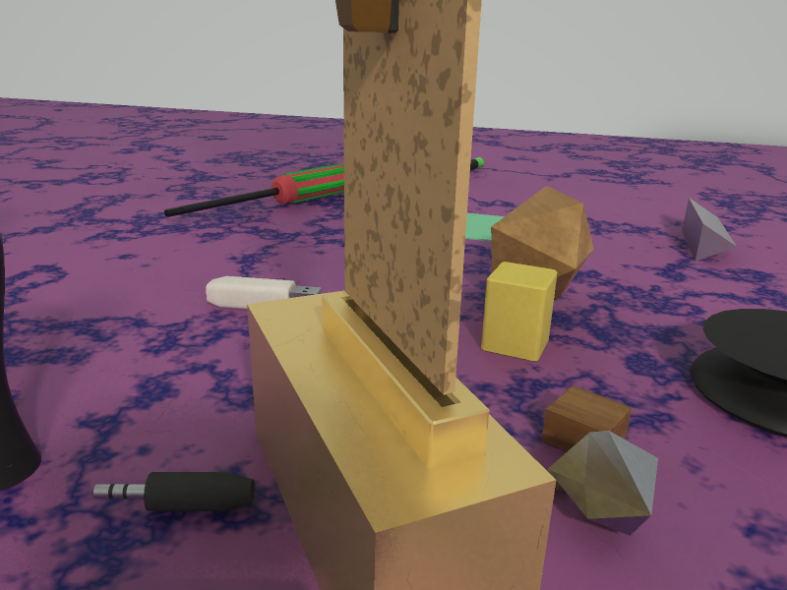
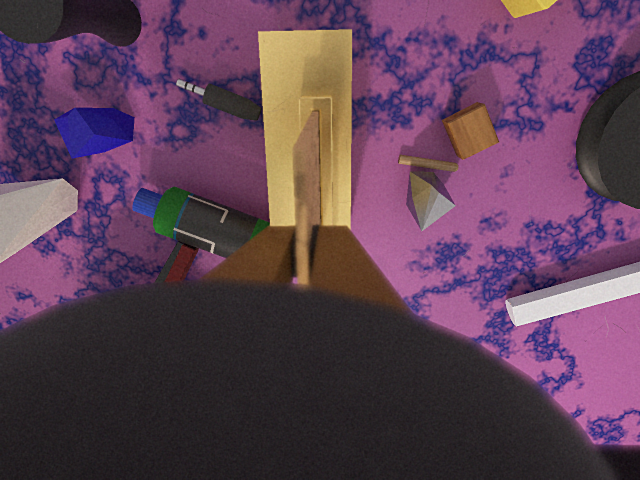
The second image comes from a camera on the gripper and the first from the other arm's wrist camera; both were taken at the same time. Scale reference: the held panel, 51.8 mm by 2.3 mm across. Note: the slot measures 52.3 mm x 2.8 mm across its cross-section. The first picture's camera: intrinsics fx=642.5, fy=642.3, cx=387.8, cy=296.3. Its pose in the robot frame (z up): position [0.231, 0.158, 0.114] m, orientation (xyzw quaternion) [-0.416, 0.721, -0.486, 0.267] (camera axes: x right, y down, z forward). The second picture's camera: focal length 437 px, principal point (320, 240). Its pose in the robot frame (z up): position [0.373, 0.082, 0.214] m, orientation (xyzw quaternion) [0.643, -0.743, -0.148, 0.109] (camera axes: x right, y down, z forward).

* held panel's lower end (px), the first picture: (391, 334)
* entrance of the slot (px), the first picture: (391, 341)
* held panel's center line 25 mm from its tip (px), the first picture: (393, 220)
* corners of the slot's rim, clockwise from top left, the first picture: (344, 297), (354, 296), (456, 401), (442, 404)
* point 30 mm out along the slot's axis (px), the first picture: (394, 203)
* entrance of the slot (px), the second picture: (316, 182)
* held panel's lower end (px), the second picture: (316, 183)
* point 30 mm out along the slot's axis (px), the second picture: (313, 204)
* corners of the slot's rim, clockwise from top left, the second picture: (311, 110), (319, 110), (321, 245), (314, 245)
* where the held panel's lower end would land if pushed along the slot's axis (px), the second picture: (316, 182)
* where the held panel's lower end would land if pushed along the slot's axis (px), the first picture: (390, 341)

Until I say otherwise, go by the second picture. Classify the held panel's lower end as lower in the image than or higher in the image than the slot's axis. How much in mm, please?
0.0 mm
